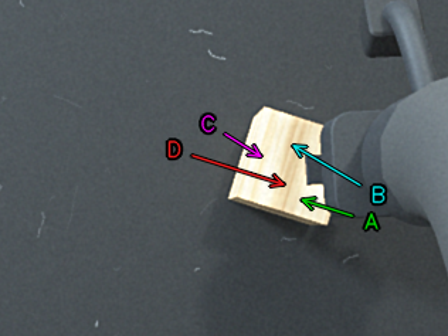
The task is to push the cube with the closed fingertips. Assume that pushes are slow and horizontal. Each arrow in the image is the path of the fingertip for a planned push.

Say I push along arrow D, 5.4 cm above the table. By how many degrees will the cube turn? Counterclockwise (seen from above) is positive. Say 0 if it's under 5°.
26
